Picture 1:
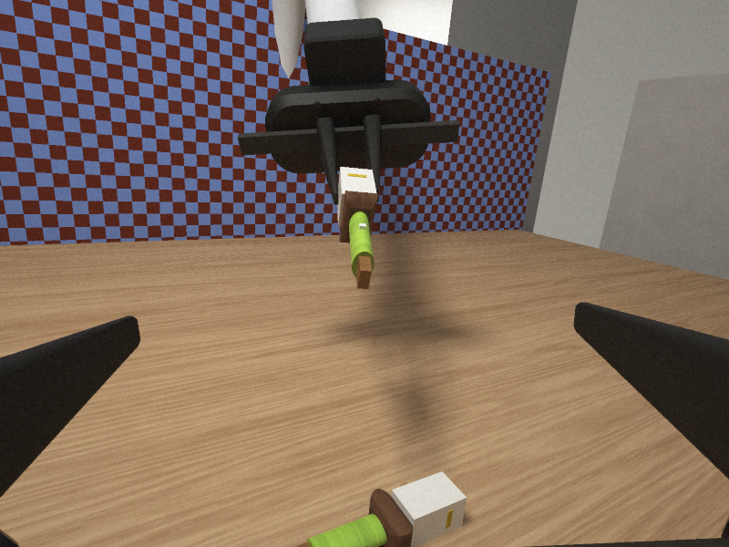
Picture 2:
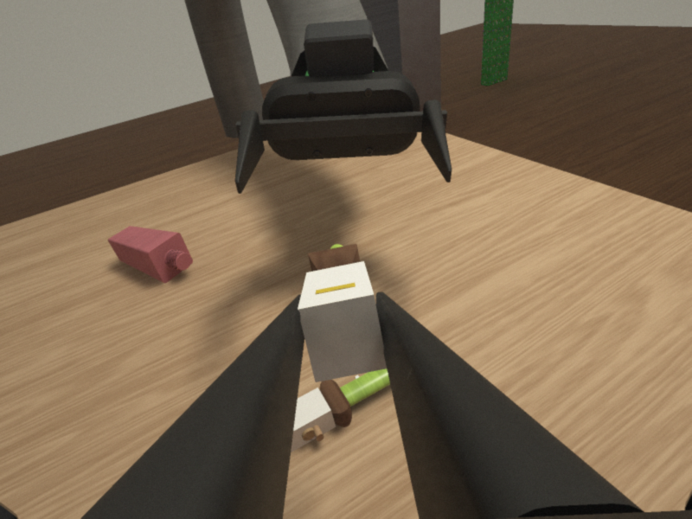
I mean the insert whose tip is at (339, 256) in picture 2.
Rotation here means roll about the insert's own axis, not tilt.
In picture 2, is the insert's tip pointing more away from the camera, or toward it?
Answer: Away
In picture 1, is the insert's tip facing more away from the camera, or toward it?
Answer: Toward
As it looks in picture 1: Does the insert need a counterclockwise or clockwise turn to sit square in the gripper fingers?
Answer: Counterclockwise
